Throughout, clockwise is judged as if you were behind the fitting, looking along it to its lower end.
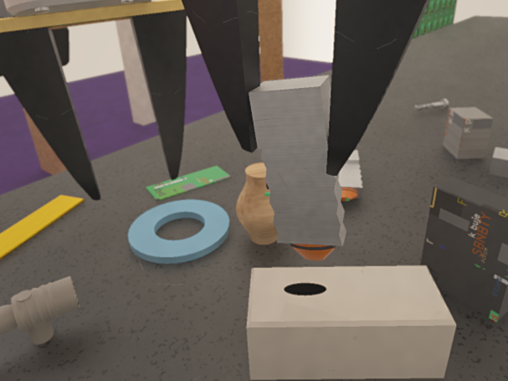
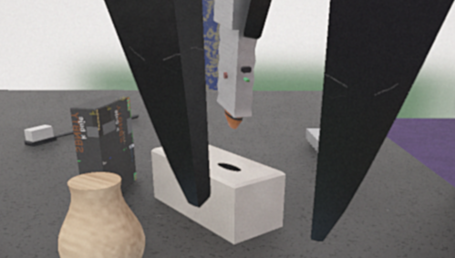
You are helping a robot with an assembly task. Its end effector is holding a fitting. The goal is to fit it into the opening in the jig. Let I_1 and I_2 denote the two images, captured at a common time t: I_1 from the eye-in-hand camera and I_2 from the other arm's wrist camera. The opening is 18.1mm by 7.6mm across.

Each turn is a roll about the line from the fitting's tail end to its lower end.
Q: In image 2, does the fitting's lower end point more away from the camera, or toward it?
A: away
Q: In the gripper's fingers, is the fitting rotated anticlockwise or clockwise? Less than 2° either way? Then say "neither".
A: anticlockwise
